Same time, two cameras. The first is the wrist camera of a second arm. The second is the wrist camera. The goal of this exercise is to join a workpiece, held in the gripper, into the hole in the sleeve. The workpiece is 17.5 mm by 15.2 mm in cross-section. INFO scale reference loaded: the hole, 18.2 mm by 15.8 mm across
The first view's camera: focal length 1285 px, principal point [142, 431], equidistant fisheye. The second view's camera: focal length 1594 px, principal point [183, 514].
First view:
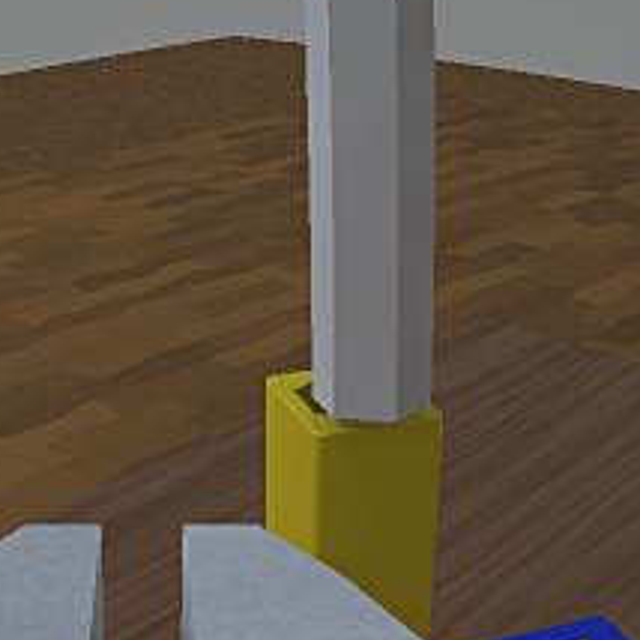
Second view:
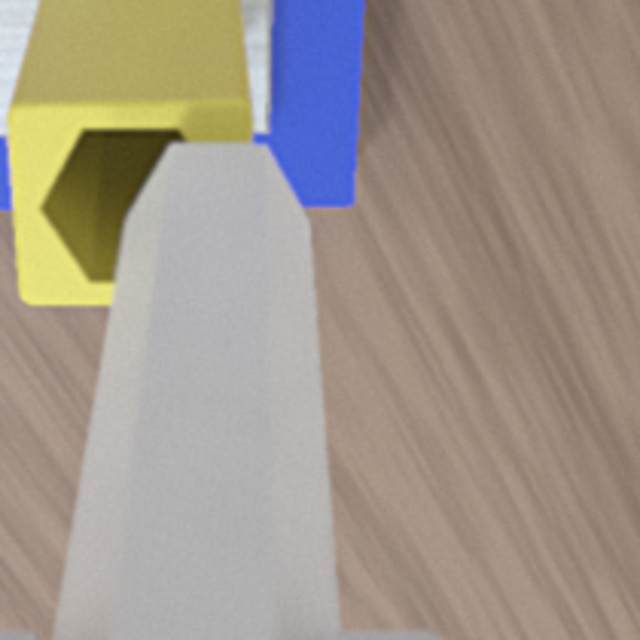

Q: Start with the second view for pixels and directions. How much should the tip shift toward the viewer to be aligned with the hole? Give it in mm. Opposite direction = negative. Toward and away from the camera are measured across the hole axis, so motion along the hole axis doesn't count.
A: +0.2

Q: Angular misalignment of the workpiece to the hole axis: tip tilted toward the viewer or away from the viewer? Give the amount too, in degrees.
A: 0°

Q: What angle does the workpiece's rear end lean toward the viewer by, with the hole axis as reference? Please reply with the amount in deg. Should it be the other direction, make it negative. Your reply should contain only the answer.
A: 0

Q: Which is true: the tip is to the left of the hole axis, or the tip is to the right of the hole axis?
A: right

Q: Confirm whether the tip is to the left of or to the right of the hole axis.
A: right

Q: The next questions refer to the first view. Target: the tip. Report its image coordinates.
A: [371, 407]

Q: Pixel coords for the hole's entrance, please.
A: [352, 394]

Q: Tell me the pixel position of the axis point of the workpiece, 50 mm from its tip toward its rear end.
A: [370, 63]

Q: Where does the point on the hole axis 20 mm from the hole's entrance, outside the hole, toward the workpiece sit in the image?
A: [353, 269]

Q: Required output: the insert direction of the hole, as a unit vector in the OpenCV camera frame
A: [0.05, 0.91, 0.42]

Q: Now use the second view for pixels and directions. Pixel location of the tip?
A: [218, 215]

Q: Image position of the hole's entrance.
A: [132, 207]

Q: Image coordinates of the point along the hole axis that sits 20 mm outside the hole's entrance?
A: [126, 296]

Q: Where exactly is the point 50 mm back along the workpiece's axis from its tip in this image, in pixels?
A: [204, 492]

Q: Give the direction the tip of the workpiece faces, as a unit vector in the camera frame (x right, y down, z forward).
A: [0.04, -0.54, 0.84]

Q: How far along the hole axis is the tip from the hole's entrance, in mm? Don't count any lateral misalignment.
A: 1.3 mm

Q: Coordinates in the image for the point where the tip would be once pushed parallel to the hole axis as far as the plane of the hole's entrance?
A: [217, 210]

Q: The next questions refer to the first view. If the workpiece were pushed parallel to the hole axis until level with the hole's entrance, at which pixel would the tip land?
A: [371, 415]

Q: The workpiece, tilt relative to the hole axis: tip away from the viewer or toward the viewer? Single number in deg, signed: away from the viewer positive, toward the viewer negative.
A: -2

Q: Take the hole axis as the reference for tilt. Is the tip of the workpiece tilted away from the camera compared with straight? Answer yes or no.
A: no
